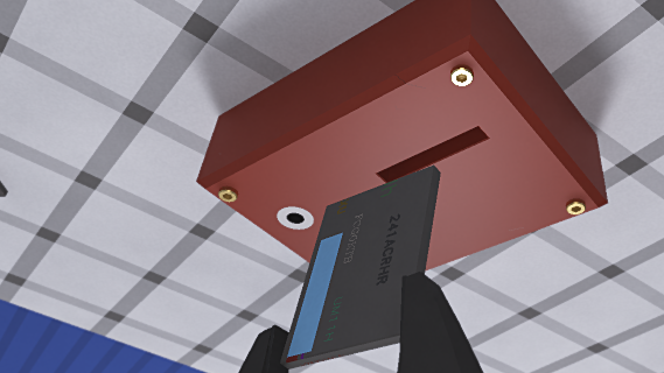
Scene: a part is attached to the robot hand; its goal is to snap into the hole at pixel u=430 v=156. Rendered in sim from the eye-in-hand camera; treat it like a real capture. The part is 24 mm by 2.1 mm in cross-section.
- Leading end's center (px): [381, 189]
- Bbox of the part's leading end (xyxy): [326, 164, 441, 211]
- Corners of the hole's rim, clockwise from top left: [376, 173], [478, 126], [488, 138], [387, 183]
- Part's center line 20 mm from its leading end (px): [359, 283]
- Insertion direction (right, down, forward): [0.05, -0.74, 0.67]
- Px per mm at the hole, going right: 4.8
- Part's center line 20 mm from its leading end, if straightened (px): [370, 286]
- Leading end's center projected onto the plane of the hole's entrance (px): [390, 111]
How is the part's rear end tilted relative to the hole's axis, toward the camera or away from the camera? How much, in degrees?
1° toward
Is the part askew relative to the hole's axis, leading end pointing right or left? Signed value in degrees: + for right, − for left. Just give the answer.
+5
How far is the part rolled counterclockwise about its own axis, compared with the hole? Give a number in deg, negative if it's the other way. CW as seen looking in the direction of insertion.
-1
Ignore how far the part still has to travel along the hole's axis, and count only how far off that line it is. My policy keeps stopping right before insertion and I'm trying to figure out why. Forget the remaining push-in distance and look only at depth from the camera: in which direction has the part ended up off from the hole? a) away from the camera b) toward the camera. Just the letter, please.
b
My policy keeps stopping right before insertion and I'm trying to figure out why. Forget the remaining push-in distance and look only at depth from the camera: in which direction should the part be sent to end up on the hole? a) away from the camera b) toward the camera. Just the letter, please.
a
